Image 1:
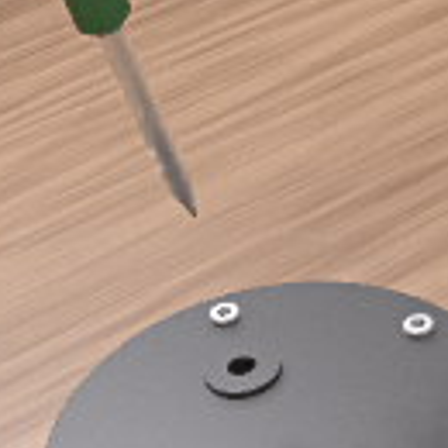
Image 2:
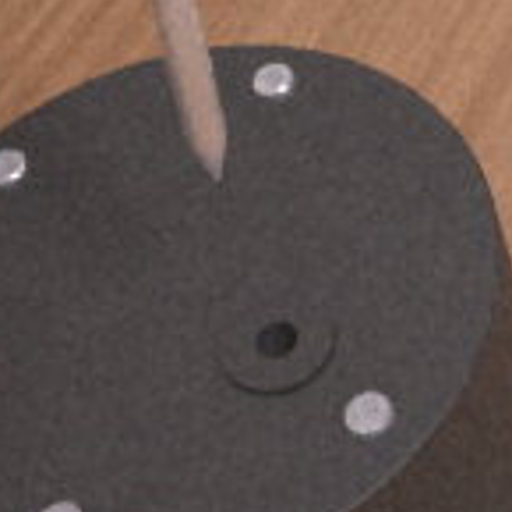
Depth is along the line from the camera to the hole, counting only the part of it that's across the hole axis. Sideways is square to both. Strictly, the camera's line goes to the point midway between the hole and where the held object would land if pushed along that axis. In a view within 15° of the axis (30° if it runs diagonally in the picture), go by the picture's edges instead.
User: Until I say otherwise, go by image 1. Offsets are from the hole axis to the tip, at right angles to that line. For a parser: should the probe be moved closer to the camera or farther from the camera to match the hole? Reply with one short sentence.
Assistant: It should be moved closer to the camera.

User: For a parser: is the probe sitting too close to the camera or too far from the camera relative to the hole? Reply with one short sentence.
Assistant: It is too far from the camera.

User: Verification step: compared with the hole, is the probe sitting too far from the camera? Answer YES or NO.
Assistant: YES

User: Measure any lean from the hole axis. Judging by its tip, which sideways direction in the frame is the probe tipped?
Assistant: Right

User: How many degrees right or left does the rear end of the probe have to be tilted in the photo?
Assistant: 9.9° right.

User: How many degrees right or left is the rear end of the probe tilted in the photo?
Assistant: 9.9° left.

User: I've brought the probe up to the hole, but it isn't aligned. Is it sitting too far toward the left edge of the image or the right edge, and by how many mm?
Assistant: The left edge, 1.8 mm

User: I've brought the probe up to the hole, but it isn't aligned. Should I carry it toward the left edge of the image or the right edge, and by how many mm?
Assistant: The right edge, 1.8 mm

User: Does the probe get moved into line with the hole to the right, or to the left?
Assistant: right

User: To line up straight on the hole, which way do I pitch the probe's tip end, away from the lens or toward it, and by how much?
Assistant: Toward the lens, 1.9°
